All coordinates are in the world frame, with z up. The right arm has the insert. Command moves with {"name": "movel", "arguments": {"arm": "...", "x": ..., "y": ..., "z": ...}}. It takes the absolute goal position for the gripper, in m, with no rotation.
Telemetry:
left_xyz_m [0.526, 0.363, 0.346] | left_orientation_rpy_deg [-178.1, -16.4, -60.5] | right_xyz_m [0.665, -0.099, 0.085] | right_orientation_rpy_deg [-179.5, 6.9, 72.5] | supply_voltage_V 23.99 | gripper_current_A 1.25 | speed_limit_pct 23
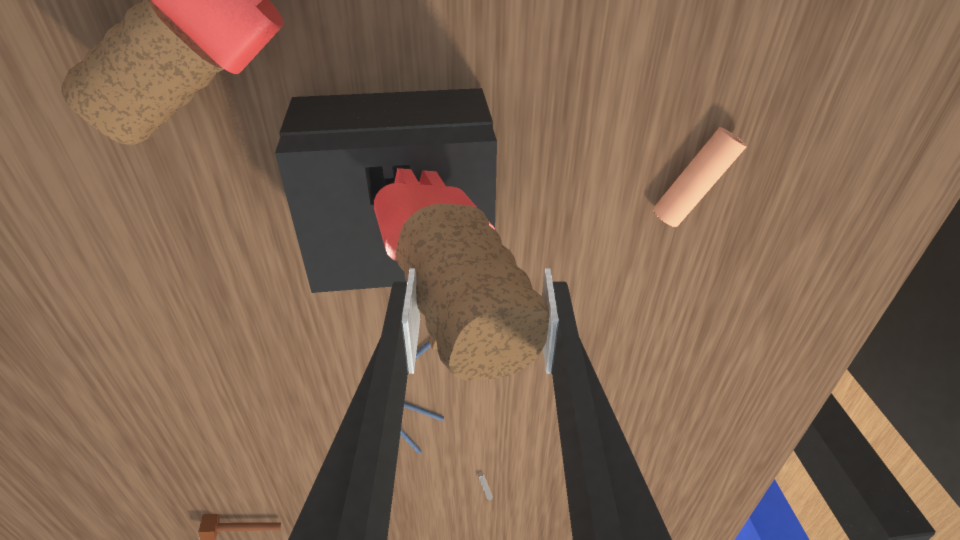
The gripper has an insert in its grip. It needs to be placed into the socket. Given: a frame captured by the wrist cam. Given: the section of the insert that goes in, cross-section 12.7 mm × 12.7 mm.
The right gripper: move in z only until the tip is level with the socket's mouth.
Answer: {"name": "movel", "arguments": {"arm": "right", "x": 0.665, "y": -0.099, "z": 0.083}}
